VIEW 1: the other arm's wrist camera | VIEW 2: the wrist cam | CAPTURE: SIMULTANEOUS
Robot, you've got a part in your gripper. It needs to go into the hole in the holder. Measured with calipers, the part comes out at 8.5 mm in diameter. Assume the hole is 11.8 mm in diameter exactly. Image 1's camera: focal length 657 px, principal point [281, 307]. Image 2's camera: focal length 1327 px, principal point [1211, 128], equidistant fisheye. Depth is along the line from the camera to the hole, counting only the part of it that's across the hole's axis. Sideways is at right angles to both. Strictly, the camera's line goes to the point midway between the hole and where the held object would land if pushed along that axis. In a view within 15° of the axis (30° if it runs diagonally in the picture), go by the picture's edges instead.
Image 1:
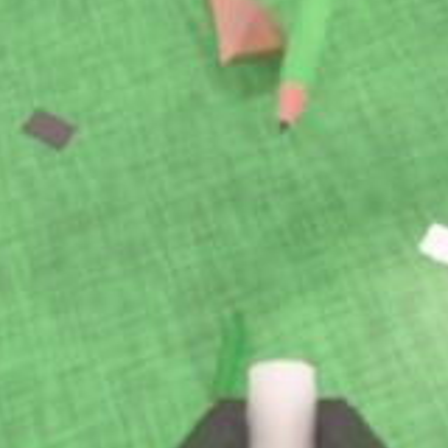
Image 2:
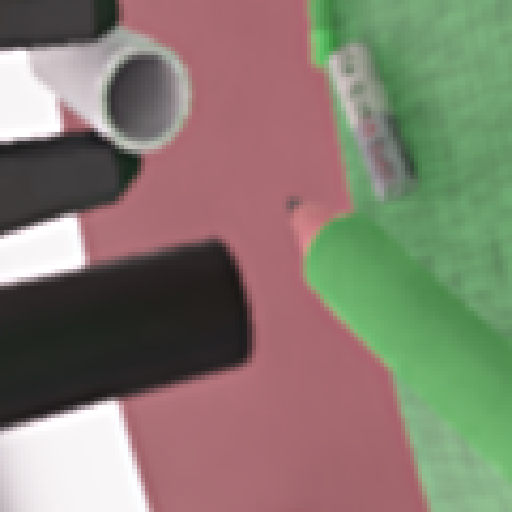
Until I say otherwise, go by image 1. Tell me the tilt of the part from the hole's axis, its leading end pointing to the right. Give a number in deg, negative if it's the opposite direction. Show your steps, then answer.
Leading end at [281, 132]
30 mm back along its center line: [307, 36]
If it were straight, that would be at [281, 33]
The difference has a component of 25.9 px to the right
At about 3.84 px/mm, that's 25.9 / 3.84 = 6.7 mm
Its tail end leans asin(6.7 / 30) = 13° that way, so its leading end points to the left
So: -13
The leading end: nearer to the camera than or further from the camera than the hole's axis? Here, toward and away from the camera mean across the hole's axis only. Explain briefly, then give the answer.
Image 1: leading end at [281, 132], hole at [281, 369]
Image 2: leading end at [290, 201], hole at [144, 97]
Let g be the gap along the axis, d the offset away from image 1's camera, and s the offset to the right in image 1
s ≈ 0.0 mm
In image 1 it looks 57.8 mm out along the axis: 0.97 g - 0.23 d = 57.8
In image 2 it looks 17.7 mm out along the axis: 0.34 g + 0.73 d + 0.6 s = 17.7
Solving: g = 58.8 mm, d = -3.2 mm
So: nearer
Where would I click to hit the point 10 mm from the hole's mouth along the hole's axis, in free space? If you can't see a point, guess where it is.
[281, 325]
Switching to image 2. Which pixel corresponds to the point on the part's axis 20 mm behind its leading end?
[389, 299]
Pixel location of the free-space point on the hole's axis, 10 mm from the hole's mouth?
[166, 110]
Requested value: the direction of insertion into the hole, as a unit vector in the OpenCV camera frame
[-0.88, -0.17, 0.44]
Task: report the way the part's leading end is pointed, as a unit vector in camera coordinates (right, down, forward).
[-0.85, -0.38, 0.35]
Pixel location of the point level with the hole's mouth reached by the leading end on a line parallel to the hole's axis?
[126, 102]
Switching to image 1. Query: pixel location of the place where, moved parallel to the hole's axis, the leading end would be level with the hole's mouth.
[281, 366]
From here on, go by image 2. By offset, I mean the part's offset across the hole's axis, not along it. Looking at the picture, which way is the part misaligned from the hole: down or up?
Down
